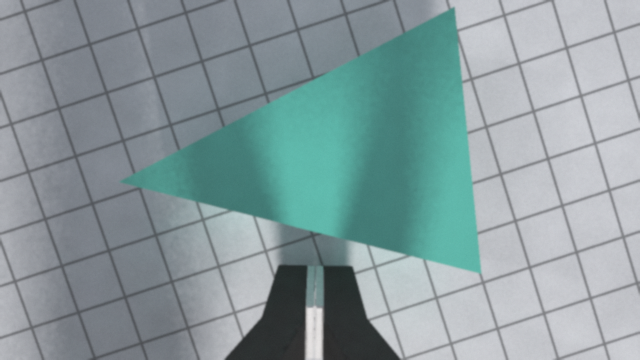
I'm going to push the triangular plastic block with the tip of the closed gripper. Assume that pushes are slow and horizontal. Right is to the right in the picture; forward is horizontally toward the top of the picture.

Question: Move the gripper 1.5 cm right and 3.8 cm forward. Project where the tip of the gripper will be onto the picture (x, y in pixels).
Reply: (364, 171)

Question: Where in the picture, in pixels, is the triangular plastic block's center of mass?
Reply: (347, 156)

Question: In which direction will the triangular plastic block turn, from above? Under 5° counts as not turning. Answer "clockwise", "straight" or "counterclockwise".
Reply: counterclockwise
